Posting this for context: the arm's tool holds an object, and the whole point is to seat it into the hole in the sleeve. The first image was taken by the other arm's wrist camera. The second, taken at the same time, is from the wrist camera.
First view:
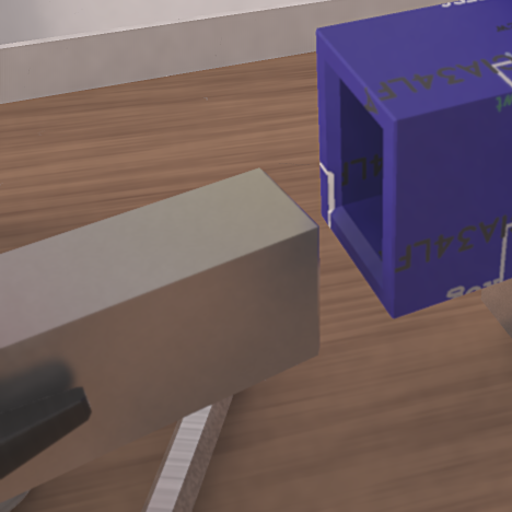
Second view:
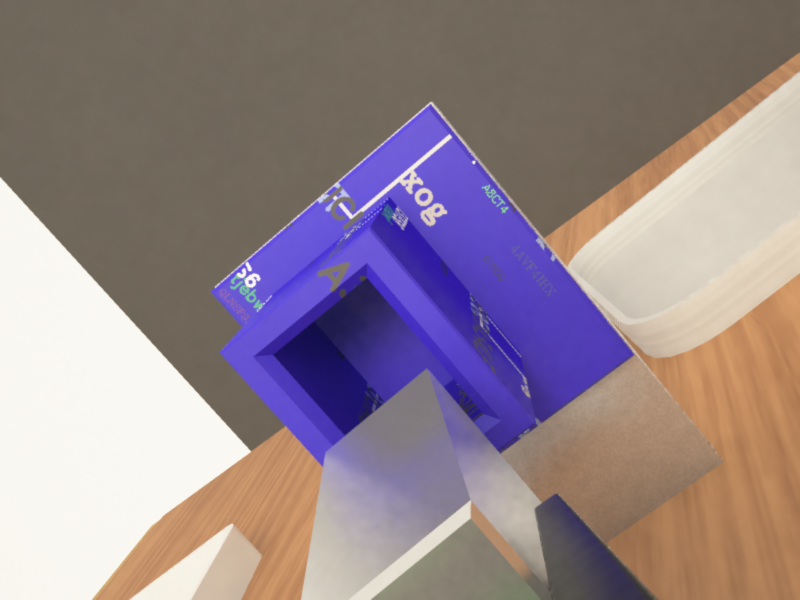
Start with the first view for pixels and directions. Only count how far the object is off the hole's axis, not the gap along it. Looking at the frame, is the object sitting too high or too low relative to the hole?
Too low

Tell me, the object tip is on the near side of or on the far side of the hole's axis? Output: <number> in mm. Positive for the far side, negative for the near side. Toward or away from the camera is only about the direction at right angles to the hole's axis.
8

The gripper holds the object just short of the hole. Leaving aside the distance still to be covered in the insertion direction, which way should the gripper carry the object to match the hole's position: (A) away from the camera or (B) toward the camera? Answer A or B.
B

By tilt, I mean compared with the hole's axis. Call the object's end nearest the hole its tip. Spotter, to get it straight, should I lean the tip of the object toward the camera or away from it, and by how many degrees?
Toward the camera, 8°

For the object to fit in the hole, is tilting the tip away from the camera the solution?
No

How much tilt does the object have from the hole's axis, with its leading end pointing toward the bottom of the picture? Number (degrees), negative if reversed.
-5

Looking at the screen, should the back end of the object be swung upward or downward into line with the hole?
upward

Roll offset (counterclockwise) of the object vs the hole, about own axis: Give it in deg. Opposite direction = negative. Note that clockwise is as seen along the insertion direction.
0
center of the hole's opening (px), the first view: (353, 174)
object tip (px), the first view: (293, 260)
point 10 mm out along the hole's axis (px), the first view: (298, 188)
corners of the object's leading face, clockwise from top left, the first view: (266, 172), (319, 226), (320, 346), (270, 290)
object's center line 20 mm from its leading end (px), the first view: (185, 303)
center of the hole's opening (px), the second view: (377, 388)
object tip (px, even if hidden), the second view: (437, 479)
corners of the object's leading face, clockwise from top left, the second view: (334, 451), (425, 375), (539, 508), (448, 581)
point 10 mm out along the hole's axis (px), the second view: (371, 410)
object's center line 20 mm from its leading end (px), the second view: (449, 530)
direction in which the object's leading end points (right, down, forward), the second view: [-0.04, -0.12, 0.99]
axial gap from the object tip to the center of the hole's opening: 12 mm
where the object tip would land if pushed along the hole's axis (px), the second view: (439, 447)
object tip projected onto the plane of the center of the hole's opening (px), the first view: (356, 241)

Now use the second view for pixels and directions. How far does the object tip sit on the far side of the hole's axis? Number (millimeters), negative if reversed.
9

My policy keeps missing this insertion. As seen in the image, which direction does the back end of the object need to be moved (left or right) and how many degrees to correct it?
Left, 5 degrees

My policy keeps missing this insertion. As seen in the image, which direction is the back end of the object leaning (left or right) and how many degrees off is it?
Right, 5 degrees
